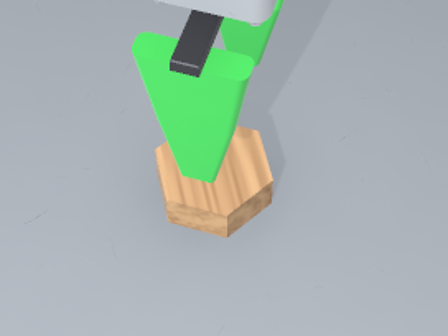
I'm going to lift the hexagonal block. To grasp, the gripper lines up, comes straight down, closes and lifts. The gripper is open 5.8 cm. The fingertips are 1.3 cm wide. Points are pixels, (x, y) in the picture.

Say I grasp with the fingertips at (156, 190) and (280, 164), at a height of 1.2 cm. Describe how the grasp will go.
It's held firmly, and lifts cleanly.
